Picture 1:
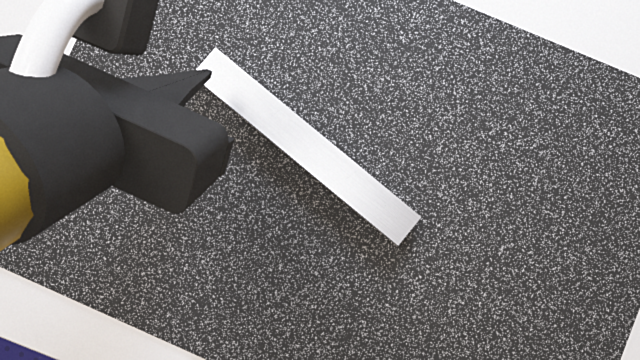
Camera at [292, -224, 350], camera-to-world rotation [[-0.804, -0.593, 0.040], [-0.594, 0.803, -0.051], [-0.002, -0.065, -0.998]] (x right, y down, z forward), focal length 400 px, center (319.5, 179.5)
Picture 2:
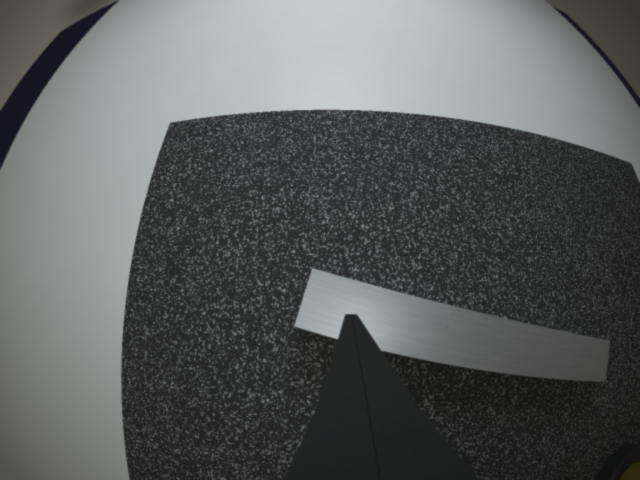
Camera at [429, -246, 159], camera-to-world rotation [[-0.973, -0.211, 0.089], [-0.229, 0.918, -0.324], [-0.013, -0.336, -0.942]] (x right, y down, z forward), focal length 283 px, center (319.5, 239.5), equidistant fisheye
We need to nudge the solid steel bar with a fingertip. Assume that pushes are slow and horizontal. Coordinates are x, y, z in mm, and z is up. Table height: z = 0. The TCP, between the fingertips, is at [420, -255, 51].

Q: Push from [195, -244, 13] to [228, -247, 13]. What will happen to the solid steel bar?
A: It slides along with almost no turn.
